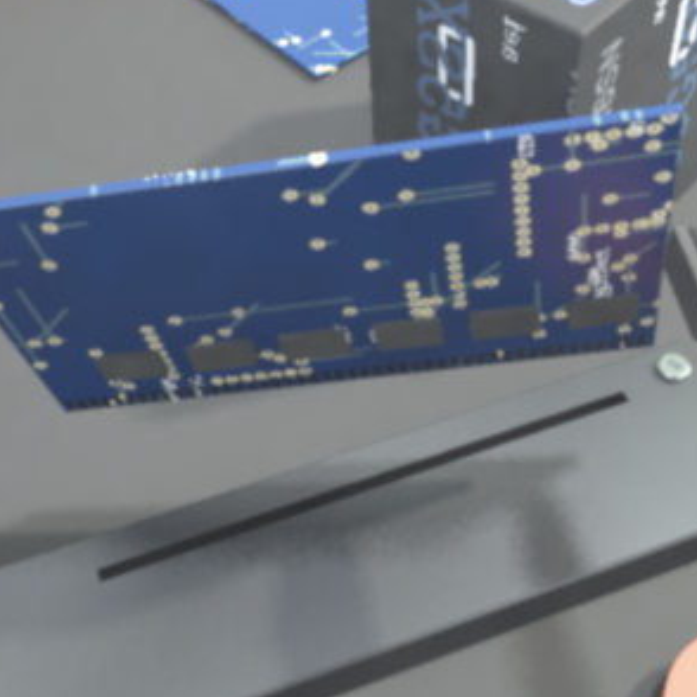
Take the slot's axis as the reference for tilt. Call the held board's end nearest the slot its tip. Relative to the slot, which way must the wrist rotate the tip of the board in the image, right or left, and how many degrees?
Left, 6.2 degrees
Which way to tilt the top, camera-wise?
Away from the camera.
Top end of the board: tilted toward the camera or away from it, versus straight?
Toward
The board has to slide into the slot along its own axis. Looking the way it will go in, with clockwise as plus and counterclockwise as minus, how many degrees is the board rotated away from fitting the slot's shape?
+17.3°
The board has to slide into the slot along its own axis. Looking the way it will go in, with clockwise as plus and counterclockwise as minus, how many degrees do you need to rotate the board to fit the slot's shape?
-17.3°
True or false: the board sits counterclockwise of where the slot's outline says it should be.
False.
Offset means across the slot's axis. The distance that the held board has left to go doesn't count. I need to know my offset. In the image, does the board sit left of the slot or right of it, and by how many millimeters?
Left of it, 2.6 mm
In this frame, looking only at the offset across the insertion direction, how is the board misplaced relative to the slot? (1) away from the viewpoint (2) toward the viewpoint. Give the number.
1
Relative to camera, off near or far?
Far
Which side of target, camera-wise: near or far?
Far.
